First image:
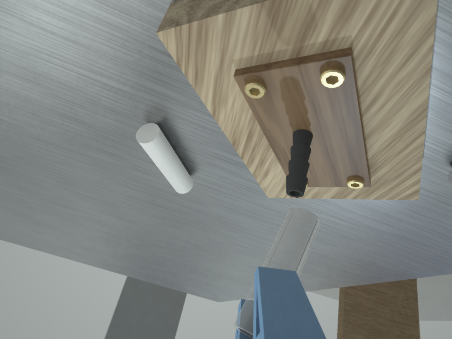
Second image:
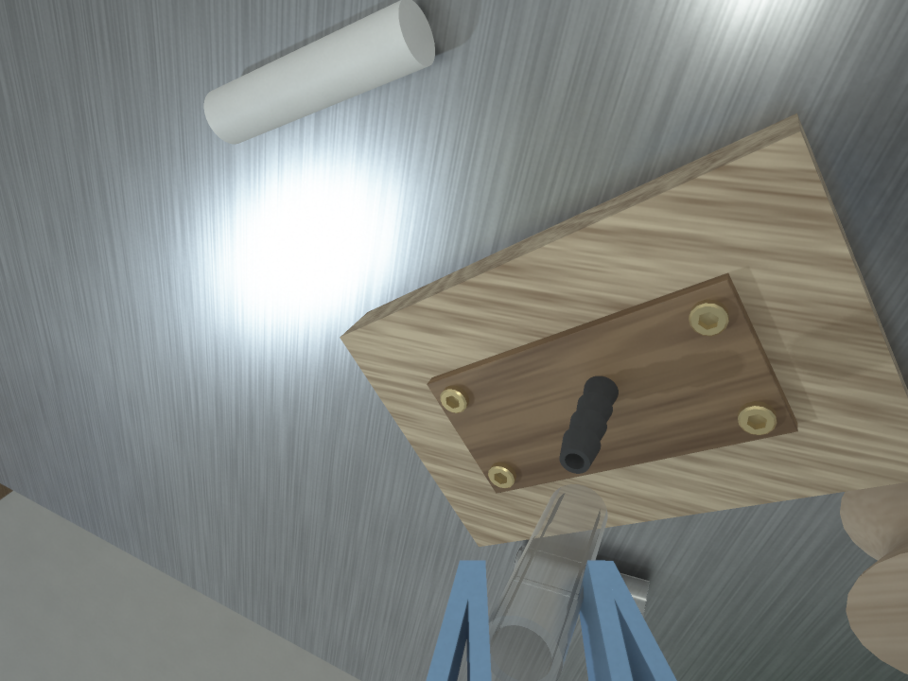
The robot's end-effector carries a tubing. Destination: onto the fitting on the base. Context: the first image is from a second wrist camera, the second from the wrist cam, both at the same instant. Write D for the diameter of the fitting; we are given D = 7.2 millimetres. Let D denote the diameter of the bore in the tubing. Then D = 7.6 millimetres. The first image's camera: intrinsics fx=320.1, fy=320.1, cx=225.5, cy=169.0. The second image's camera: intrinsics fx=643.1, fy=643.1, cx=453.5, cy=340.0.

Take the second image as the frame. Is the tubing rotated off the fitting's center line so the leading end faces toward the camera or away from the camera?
Away
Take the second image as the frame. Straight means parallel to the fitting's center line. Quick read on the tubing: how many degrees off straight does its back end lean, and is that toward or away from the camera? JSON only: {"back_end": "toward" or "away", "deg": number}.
{"back_end": "toward", "deg": 16}
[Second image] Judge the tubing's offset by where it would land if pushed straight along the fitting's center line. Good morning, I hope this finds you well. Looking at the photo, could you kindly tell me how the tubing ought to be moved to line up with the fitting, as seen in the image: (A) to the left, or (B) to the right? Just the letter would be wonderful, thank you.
A
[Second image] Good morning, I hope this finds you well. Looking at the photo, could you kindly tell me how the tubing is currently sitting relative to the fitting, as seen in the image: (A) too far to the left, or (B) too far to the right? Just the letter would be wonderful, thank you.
B
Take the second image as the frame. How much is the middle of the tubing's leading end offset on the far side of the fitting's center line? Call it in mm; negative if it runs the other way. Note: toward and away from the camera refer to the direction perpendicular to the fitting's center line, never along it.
+2.8
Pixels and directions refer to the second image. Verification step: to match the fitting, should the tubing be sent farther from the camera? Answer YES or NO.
NO
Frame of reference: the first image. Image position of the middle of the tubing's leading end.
x=304, y=217
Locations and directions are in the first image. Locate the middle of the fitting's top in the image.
x=294, y=193
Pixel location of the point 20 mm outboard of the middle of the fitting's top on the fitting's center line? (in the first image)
x=286, y=253
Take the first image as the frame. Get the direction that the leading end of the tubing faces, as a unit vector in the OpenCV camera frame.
[0.48, -0.74, 0.47]
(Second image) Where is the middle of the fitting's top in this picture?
x=574, y=461
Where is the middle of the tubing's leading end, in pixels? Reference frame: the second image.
x=577, y=510
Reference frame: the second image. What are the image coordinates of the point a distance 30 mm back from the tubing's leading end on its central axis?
x=535, y=617
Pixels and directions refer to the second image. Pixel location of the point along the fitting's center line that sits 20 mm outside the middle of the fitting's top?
x=544, y=541
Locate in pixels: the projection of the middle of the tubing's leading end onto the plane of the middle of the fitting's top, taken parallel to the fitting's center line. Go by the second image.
x=588, y=479
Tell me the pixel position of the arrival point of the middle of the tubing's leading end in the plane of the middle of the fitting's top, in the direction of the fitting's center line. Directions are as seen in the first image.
x=307, y=192
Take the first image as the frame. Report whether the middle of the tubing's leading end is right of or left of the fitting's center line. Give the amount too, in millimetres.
Right, 3.9 mm
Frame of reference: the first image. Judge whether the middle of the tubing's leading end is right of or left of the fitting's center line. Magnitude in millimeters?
Right, 3.9 mm
